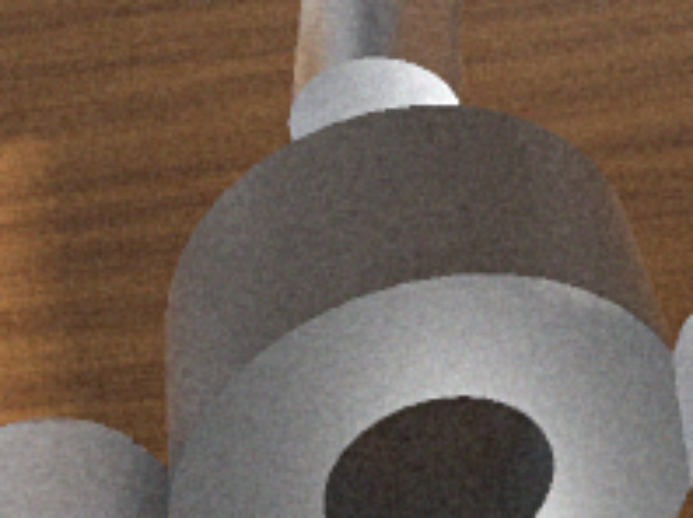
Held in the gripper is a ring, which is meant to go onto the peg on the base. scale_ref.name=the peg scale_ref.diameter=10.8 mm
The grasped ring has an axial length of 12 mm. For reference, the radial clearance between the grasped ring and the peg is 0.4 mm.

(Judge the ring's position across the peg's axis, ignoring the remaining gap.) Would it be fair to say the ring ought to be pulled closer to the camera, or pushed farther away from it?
pulled

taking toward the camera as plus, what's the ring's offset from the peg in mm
-1 mm

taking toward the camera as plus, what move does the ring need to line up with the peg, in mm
+1 mm

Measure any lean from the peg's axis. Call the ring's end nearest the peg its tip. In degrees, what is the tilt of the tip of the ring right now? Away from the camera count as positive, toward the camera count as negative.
+4.7°

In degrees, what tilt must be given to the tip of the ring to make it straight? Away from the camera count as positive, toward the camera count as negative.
-4.7°

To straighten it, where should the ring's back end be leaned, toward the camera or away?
It should be leaned away from the camera.

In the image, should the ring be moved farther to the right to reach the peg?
No

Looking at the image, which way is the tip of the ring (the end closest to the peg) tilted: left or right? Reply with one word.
left
